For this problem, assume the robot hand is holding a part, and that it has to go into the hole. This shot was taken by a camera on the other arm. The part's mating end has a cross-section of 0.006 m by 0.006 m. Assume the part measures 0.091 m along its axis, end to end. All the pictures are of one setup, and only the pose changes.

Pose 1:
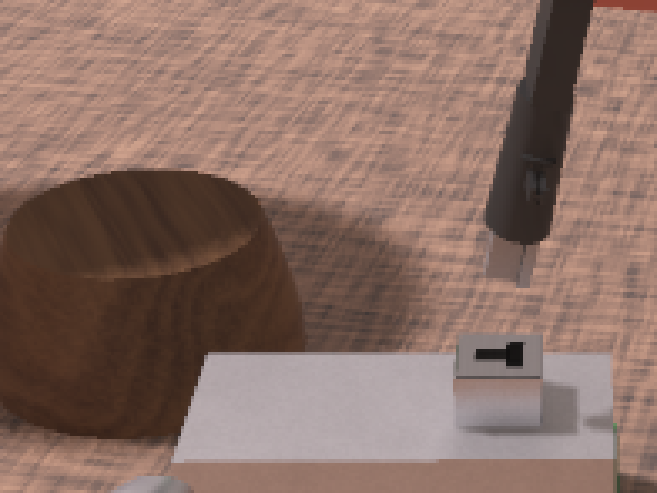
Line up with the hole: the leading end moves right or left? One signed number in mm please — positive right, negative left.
-0.9
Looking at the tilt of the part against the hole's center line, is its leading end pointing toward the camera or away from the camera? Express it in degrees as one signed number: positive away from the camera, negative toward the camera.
3
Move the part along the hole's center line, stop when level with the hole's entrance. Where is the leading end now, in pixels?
(505,350)
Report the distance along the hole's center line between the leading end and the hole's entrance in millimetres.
12.2 mm

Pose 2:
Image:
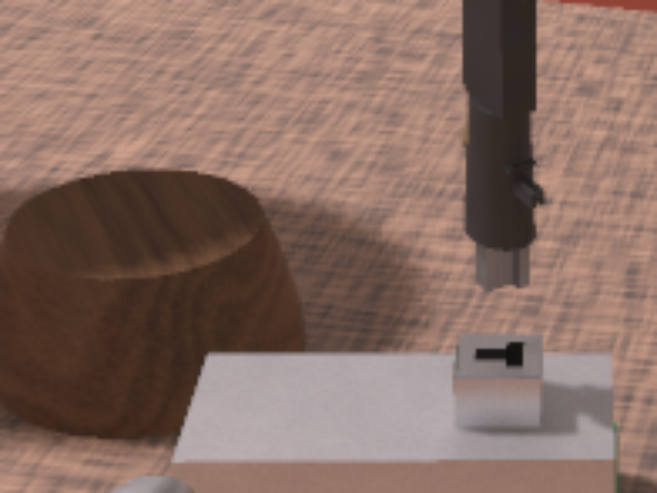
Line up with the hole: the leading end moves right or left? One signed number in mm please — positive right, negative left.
-0.2
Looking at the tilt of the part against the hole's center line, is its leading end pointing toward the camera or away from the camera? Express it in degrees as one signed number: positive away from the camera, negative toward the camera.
3
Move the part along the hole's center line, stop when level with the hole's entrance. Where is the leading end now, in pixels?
(500,334)
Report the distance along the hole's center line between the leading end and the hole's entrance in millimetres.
8.5 mm

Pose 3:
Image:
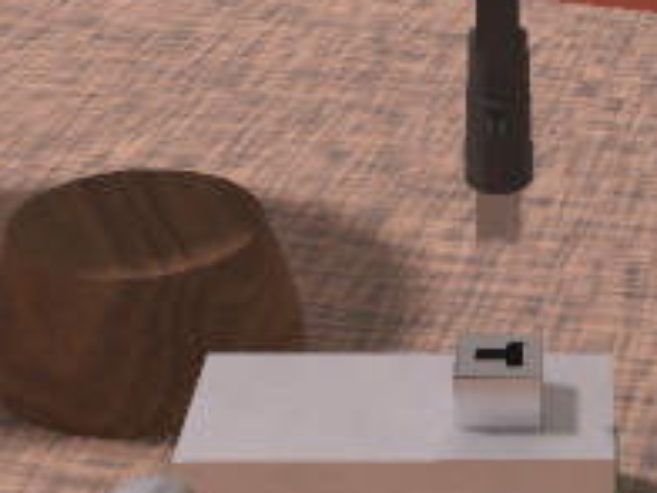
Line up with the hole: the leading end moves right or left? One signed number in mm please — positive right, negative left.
0.0
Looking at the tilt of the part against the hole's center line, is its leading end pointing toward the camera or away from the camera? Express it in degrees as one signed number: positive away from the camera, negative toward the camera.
0
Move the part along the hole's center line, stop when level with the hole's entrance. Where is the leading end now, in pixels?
(499,354)
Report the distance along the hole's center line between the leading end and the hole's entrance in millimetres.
19.3 mm

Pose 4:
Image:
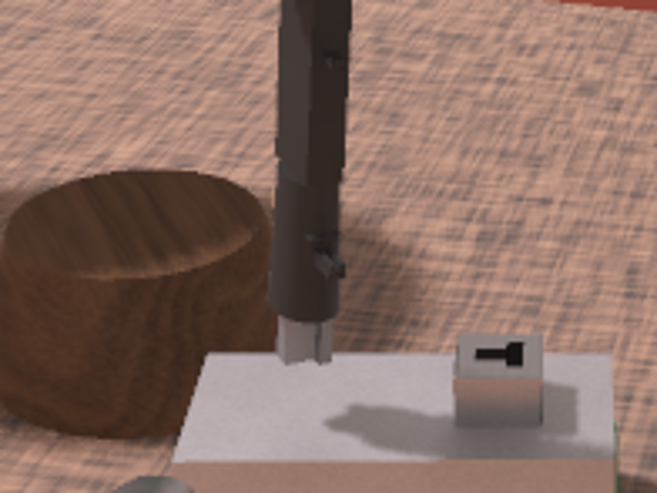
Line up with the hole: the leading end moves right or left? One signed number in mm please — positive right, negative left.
26.8
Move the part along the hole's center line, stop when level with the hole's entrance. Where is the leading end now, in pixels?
(301,359)
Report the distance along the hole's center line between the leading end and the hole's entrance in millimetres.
0.5 mm

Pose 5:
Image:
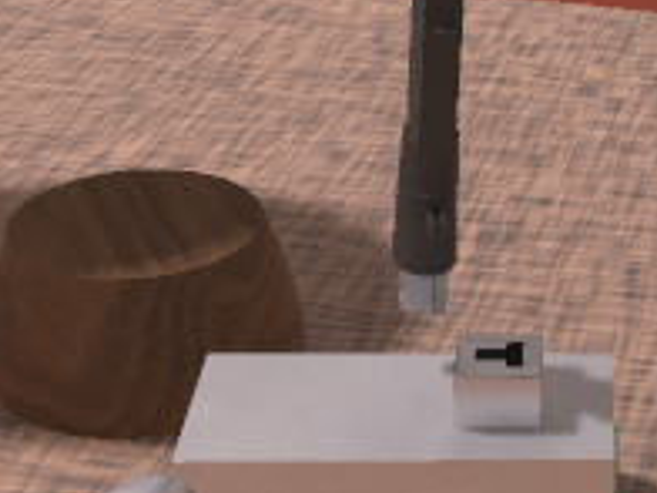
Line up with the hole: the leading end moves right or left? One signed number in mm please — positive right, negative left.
10.8
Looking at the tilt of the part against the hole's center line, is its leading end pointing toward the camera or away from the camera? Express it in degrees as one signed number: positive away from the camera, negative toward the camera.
3
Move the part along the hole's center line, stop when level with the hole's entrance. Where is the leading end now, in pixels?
(421,309)
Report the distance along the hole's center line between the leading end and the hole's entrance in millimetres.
0.7 mm

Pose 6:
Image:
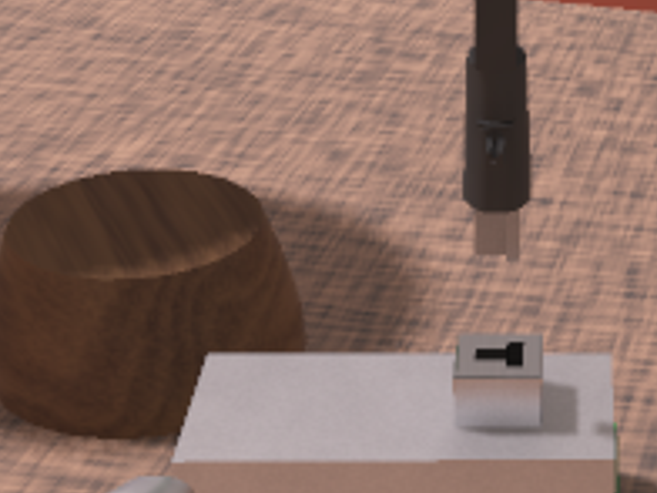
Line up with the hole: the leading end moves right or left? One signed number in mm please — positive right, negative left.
0.2
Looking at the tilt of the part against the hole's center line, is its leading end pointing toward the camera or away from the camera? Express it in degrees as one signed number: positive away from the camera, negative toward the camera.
0
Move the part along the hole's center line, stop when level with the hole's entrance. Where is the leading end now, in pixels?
(498,354)
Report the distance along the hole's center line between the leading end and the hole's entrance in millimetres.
16.6 mm

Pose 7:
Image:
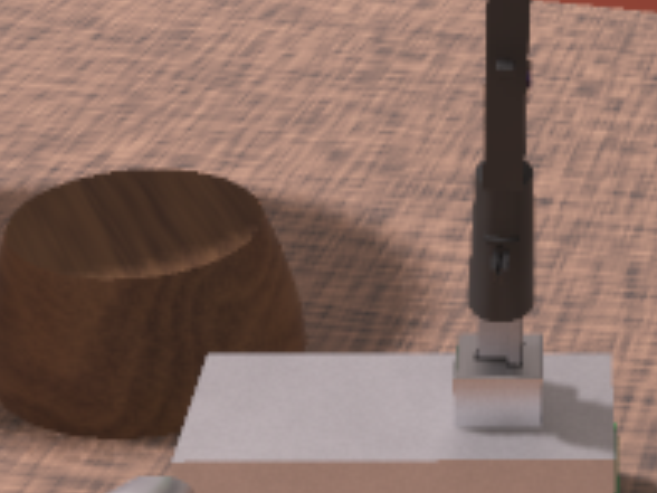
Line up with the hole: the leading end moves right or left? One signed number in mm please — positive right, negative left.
-0.1
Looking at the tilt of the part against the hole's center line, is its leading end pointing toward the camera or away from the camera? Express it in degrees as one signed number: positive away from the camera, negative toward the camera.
2
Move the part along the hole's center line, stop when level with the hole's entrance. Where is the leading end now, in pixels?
(499,354)
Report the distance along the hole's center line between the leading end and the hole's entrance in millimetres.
0.3 mm
